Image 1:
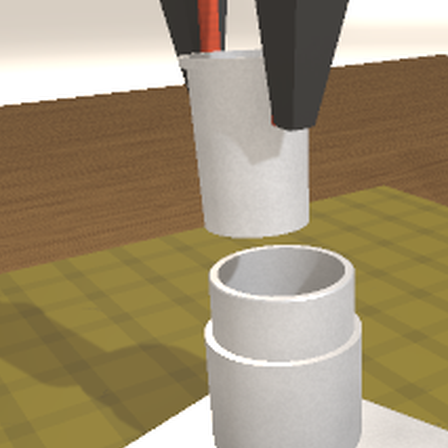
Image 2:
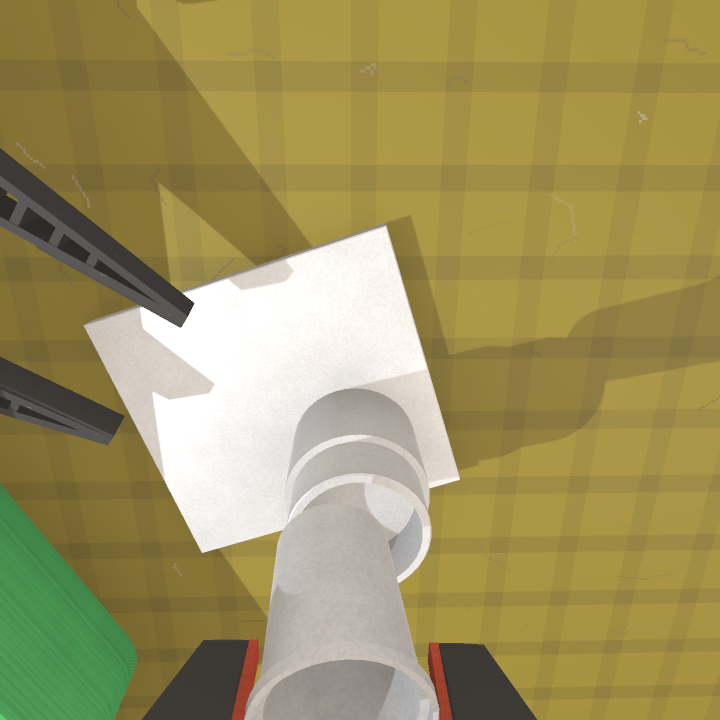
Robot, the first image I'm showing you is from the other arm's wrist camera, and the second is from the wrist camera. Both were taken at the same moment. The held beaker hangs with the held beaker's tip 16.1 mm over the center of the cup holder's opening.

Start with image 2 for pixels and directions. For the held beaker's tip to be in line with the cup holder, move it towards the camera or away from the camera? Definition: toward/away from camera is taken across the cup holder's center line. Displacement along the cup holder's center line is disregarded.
Away
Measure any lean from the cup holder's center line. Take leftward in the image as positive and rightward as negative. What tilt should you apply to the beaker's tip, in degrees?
-3°
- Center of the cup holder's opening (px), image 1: [281, 270]
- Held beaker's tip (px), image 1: [257, 222]
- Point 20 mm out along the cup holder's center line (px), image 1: [278, 191]
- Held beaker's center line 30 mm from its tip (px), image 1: [248, 86]
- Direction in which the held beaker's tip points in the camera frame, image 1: [0.04, 0.94, 0.33]
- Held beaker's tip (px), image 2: [333, 550]
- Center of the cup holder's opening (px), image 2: [359, 537]
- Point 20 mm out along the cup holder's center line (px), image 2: [362, 600]
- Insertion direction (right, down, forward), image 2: [-0.02, -0.34, 0.94]
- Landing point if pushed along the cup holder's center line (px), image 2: [334, 503]
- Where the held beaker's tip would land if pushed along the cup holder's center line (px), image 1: [260, 287]
